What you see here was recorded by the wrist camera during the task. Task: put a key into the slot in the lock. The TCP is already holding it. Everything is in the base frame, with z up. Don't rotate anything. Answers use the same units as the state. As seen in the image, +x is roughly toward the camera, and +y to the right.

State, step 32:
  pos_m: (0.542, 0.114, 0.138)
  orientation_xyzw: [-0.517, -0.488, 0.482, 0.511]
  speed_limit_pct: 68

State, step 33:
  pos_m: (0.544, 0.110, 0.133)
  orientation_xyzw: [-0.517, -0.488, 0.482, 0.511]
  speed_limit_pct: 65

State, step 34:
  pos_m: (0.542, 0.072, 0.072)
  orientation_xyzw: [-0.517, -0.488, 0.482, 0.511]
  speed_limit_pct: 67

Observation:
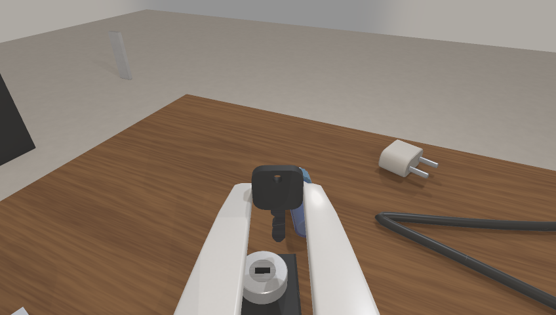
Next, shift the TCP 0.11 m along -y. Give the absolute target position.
(0.542, -0.038, 0.072)

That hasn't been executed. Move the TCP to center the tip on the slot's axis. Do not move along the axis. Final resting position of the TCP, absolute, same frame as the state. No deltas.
(0.552, 0.064, 0.072)

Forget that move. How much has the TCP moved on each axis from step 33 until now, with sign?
(-0.002, -0.038, -0.061)
